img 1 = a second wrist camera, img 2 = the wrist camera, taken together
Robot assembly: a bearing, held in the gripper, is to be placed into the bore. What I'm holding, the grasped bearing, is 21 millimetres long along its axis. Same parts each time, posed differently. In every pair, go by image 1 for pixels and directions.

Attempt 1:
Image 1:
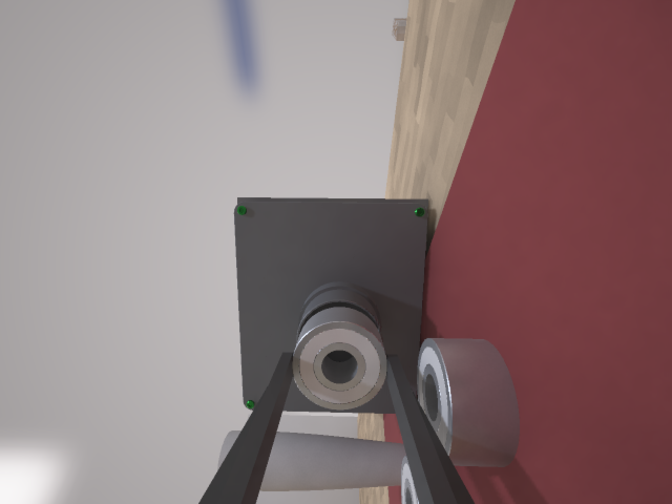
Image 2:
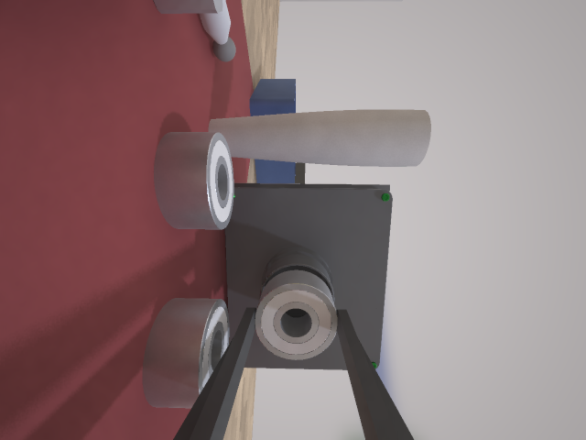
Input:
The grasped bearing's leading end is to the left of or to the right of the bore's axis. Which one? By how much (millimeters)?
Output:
right, 0.3 mm
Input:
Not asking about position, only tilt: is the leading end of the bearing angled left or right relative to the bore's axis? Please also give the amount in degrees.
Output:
0°
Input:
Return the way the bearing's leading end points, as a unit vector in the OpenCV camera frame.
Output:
[0.02, -0.18, 0.98]

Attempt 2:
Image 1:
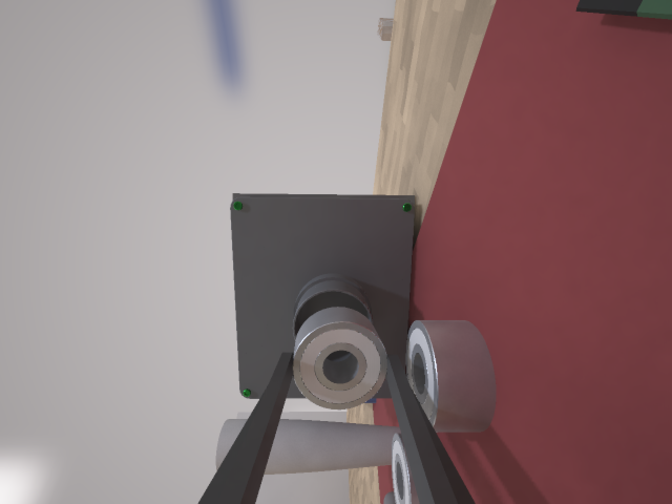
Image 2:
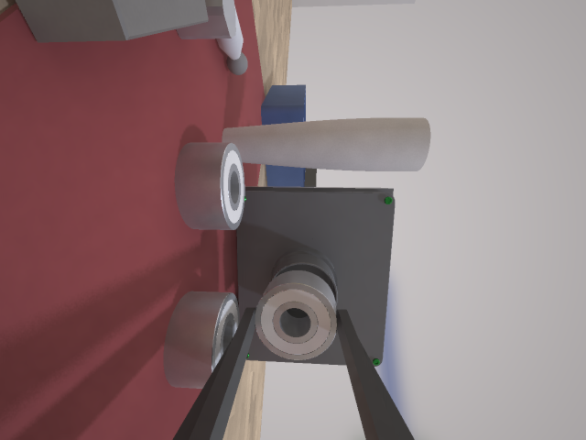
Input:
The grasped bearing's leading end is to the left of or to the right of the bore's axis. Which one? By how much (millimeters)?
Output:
right, 1.6 mm
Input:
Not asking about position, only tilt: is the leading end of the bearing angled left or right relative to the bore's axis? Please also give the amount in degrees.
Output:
left, 3°
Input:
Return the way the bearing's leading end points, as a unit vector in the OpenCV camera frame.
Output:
[-0.07, -0.19, 0.98]

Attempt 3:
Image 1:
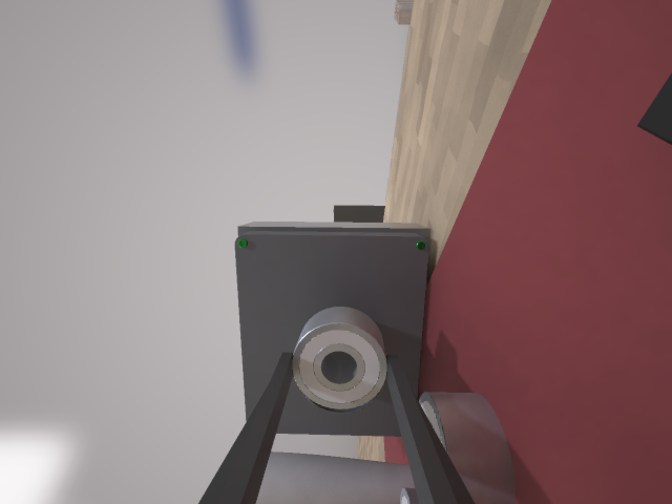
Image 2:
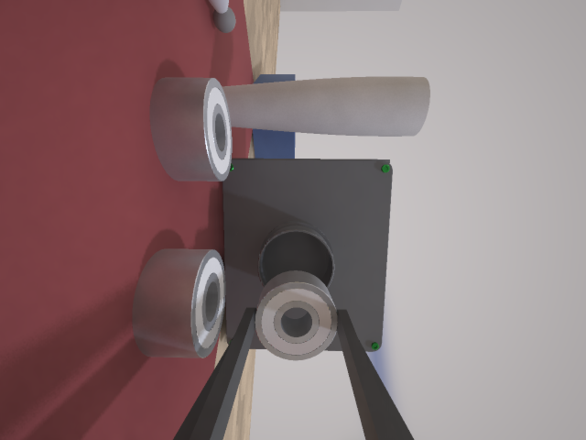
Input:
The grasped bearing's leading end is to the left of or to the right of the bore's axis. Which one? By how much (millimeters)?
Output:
right, 0.2 mm
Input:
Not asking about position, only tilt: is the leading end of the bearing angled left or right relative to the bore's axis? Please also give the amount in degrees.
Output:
right, 2°
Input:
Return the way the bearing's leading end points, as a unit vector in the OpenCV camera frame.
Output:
[0.07, -0.22, 0.97]

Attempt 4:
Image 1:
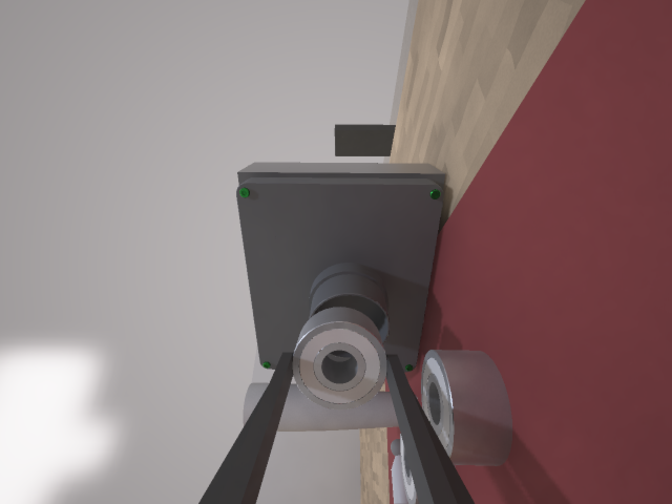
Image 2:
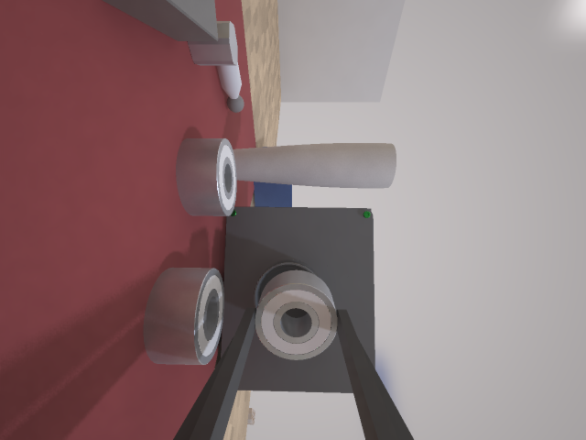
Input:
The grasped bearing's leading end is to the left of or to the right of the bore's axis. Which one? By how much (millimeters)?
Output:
left, 5.1 mm
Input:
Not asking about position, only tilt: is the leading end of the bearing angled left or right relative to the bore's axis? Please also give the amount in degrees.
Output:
0°
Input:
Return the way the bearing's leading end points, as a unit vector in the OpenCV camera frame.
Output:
[0.02, -0.18, 0.98]

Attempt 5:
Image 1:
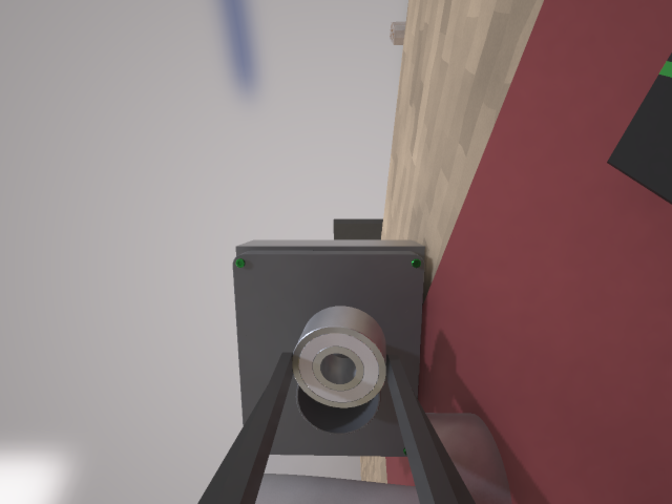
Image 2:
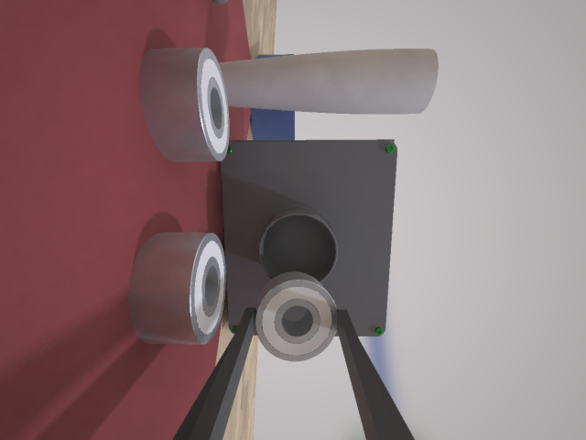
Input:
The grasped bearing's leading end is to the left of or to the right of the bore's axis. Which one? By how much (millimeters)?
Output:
right, 2.6 mm
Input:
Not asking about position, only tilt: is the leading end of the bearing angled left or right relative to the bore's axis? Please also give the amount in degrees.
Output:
right, 7°
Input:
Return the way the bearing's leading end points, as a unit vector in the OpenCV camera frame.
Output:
[0.14, -0.30, 0.94]
